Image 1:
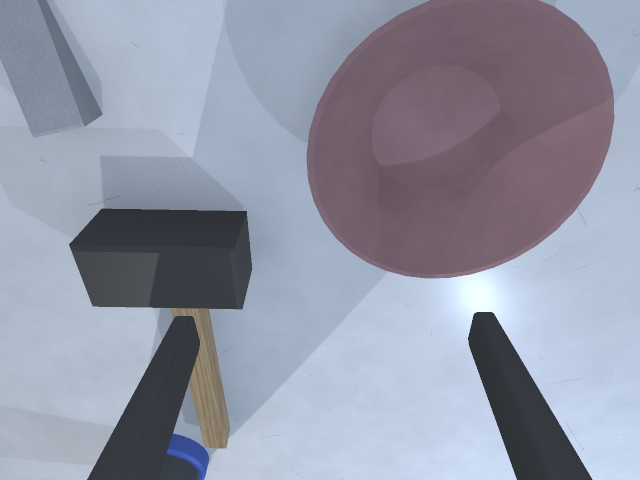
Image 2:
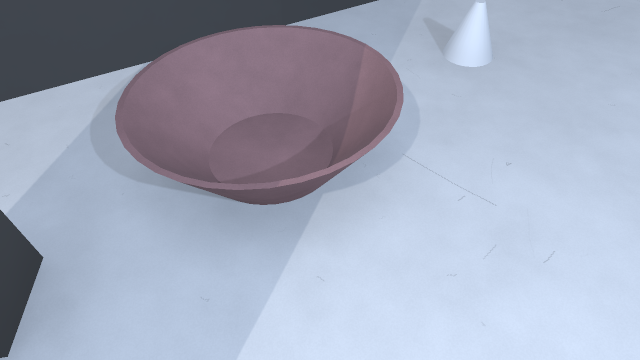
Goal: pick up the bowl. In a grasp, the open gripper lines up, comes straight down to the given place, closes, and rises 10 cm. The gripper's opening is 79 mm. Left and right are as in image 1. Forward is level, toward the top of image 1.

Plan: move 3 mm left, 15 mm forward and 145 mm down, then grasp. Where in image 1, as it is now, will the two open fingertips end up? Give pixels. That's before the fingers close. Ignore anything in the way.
[253, 121] and [395, 118]

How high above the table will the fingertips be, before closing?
30 mm

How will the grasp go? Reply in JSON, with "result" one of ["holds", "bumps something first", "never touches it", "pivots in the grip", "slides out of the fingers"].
{"result": "pivots in the grip"}
